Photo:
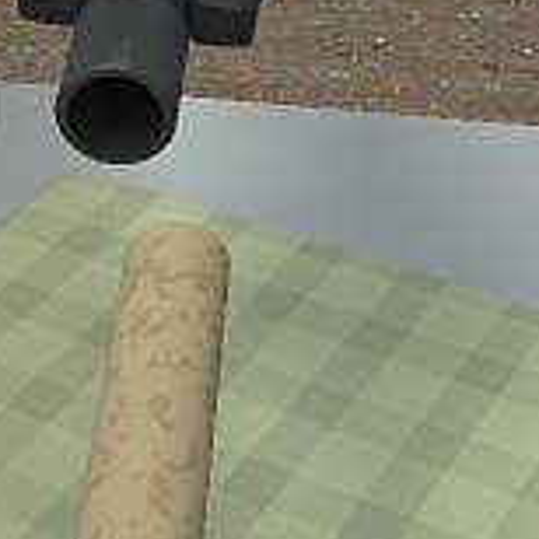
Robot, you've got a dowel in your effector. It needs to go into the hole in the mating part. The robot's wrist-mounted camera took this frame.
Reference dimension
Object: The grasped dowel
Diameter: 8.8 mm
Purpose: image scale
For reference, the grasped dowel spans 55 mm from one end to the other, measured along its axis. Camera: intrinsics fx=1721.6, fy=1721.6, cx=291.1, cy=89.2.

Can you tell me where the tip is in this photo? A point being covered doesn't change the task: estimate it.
x=178, y=258
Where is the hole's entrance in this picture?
x=115, y=117
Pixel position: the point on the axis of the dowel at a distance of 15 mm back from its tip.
x=161, y=381
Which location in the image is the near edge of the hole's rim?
x=121, y=77
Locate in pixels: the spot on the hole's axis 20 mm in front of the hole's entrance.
x=87, y=250
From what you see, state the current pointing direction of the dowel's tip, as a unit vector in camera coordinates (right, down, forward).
[0.03, -0.55, 0.84]
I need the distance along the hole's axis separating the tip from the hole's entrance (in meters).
0.020 m
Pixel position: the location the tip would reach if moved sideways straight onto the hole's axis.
x=87, y=251
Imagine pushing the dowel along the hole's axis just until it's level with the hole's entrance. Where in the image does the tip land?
x=196, y=123
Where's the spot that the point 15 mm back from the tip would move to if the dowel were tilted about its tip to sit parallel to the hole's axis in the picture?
x=161, y=381
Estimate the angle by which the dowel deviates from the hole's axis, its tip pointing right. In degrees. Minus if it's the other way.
0
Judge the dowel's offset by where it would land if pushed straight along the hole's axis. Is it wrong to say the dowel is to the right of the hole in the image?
No
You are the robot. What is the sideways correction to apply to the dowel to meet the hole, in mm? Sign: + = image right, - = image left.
-8 mm
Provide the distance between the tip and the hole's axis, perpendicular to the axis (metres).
0.008 m
